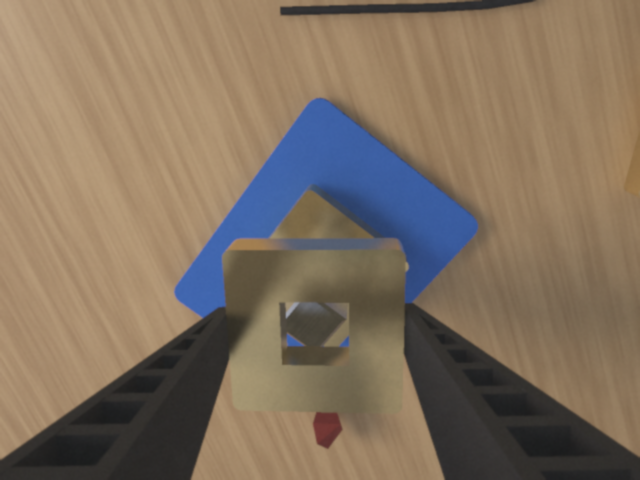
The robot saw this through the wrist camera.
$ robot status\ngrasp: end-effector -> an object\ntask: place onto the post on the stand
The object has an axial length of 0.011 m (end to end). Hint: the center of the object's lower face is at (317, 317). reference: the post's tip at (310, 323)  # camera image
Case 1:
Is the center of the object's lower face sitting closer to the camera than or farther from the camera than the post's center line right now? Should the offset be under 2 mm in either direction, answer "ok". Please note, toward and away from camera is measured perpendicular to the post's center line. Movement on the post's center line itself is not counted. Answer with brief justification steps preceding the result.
Leading end at (317, 317), post at (310, 323)
Gap along the axis ≈ 5.6 mm
Pushed straight on, it lands at (319, 308)
Its miss has a component of 16.7 px closer to the camera
Scale that way ≈ 3.01 px/mm
Offset = 16.7 / 3.01 = 5.5 mm
=> closer

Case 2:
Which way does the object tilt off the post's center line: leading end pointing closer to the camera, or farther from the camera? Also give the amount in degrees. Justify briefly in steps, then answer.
Leading end at (317, 317)
10 mm back along its center line: (315, 332)
If it were straight, that would be at (314, 334)
The difference has a component of 1.7 px closer to the camera
At about 3.32 px/mm, that's 1.7 / 3.32 = 0.5 mm
Its back end leans asin(0.5 / 10) = 3° that way, so its leading end points farther from the camera
=> 3° farther
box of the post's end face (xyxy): [279, 294, 342, 351]
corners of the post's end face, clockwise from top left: (305, 294), (342, 321), (314, 351), (279, 326)
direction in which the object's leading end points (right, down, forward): [0.07, -0.27, 0.96]
